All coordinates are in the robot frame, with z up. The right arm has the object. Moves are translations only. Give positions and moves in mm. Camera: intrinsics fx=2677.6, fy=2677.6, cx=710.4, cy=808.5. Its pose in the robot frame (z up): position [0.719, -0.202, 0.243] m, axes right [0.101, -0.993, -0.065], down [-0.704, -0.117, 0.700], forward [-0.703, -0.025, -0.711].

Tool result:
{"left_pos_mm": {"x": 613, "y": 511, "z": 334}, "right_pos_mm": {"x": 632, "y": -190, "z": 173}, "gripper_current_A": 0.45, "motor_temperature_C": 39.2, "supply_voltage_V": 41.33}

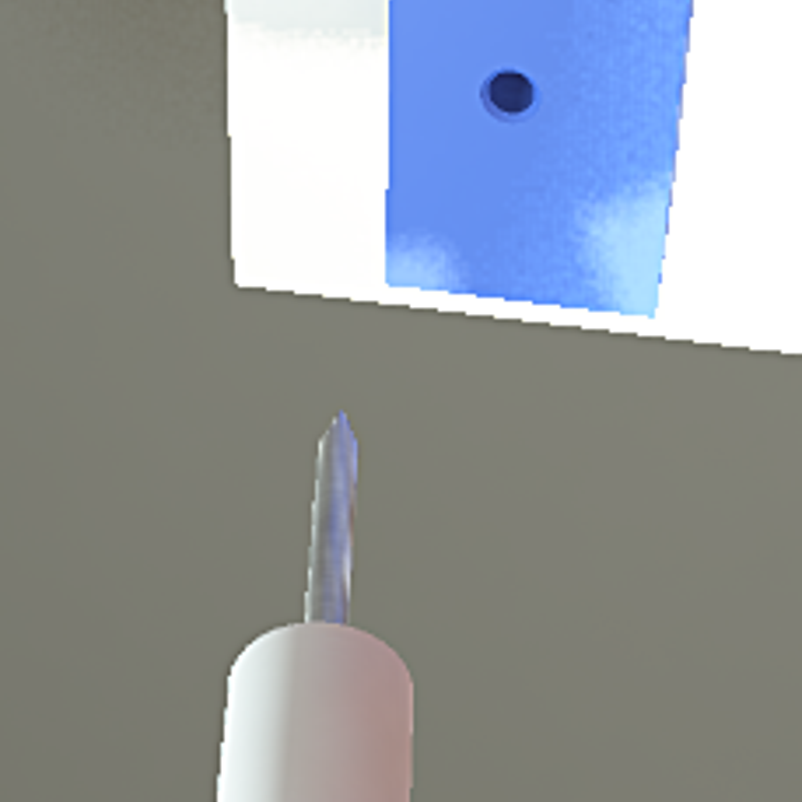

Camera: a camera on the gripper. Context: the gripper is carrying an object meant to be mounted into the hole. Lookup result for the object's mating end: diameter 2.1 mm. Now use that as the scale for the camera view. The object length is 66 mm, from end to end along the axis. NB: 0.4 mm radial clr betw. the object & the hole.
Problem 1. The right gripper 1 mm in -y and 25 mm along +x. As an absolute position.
{"x": 657, "y": -191, "z": 173}

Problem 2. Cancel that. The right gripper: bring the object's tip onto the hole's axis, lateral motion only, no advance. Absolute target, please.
{"x": 634, "y": -195, "z": 173}

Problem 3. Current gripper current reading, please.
0.45 A
